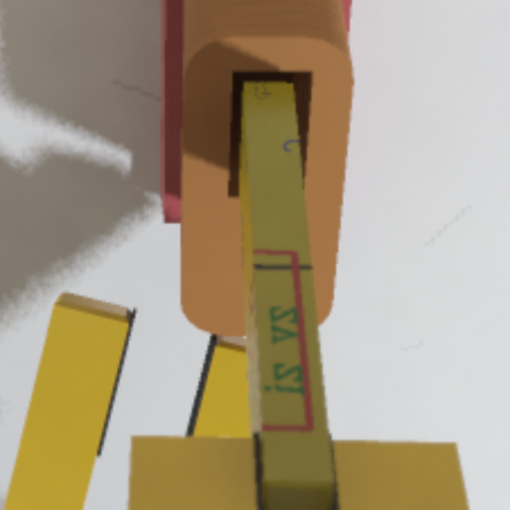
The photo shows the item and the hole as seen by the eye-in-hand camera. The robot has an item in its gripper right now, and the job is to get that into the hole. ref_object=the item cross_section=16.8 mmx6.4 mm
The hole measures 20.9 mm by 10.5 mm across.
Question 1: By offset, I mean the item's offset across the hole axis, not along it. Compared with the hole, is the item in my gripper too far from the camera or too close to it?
It's too close to the camera.

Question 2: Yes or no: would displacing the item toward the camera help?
No

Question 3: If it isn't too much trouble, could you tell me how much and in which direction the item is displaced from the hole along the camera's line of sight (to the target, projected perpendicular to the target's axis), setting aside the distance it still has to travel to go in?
2 mm toward the camera
